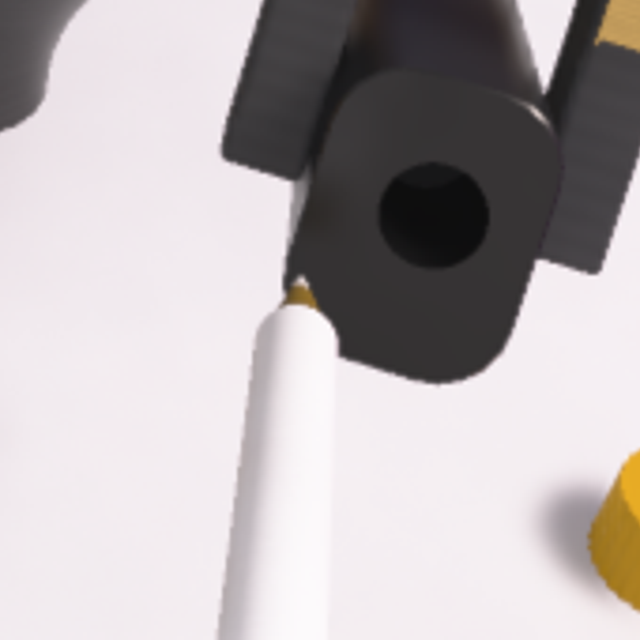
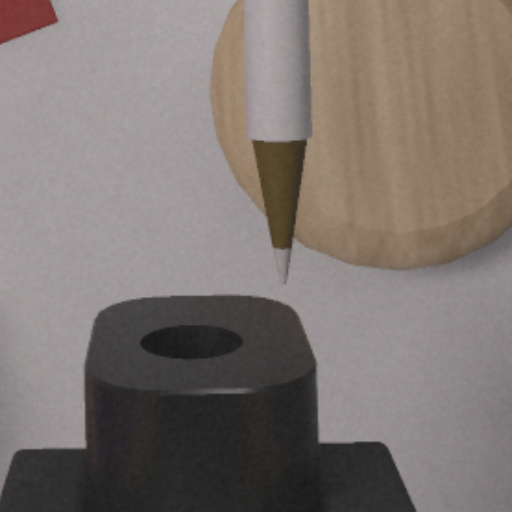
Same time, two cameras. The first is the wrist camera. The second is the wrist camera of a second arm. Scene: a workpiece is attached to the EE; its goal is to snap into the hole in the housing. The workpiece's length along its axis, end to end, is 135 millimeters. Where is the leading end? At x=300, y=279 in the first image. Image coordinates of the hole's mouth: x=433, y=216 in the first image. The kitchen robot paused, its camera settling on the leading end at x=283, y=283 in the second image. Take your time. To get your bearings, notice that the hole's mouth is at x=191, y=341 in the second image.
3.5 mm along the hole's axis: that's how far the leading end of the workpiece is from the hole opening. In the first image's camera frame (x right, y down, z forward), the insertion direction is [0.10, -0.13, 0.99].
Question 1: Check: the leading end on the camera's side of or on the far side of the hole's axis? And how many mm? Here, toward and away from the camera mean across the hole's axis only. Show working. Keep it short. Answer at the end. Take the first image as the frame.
The first image: leading end at x=300, y=279, hole at x=433, y=216
The second image: leading end at x=283, y=283, hole at x=191, y=341
Let g be the gap along the axis, d the offset away from the first image's camera, and s the offset to the right in the first image
s ≈ -13.4 mm
In the first image it looks 5.3 mm out along the axis: 0.32 g + 0.94 d + 0.09 s = 5.3
In the second image it looks 6.3 mm out along the axis: 0.95 g + 0.3 d - 0.1 s = 6.3
Solving: g = 3.4 mm, d = 5.8 mm
=> Far side, 5.8 mm

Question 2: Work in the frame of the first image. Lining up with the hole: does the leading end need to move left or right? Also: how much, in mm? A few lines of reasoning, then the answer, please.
Leading end at x=300, y=279, hole at x=433, y=216
Gap along the axis ≈ 3.5 mm
Pushed straight in, it lands at x=301, y=268
Its miss has a component of 132.0 px left
Scale that way ≈ 9.84 px/mm
Offset = 132.0 / 9.84 = 13.4 mm
=> Right, 13.4 mm

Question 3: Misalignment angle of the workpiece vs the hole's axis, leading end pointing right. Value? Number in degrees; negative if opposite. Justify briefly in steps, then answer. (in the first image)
Leading end at x=300, y=279
50 mm back along its center line: x=283, y=500
If it were straight, that would be at x=283, y=500
The difference has a component of 0.0 px left
At about 12.67 px/mm, that's 0.0 / 12.67 = 0.0 mm
Its tail end leans asin(0.0 / 50) = 0° that way
=> 0

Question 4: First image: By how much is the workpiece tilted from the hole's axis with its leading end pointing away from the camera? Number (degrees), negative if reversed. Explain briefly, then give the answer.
If it were straight, the workpiece would be seen about 20° from end-on
It's seen about 20° from end-on
Its tail end leans 20 - 20 = 0°
=> 0
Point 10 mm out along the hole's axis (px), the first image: x=436, y=249
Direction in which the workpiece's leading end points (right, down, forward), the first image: [0.10, -0.13, 0.99]
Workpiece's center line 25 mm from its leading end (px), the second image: x=277, y=72
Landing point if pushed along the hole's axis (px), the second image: x=283, y=312
